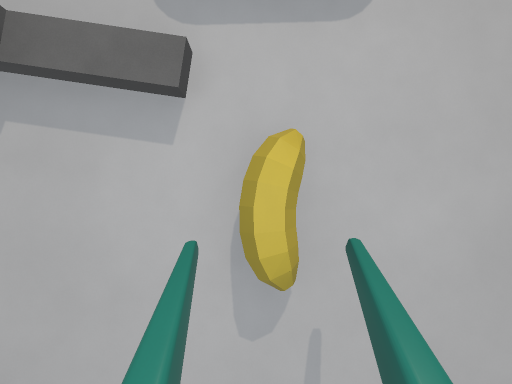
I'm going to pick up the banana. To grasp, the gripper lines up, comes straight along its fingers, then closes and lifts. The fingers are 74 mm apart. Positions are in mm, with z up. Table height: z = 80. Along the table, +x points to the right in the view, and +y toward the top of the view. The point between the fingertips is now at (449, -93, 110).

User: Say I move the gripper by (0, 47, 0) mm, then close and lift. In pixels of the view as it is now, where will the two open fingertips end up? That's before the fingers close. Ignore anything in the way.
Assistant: (197, 151) and (344, 150)

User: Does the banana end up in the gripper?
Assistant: No

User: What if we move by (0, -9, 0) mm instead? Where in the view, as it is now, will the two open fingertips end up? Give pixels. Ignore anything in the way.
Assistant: (197, 264) and (347, 261)

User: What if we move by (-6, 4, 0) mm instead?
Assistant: (184, 236) and (333, 234)

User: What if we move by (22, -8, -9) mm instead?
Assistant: (243, 258) and (382, 256)

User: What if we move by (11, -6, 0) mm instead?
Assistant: (220, 257) and (369, 254)

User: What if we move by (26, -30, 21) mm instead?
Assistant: (251, 327) and (428, 323)
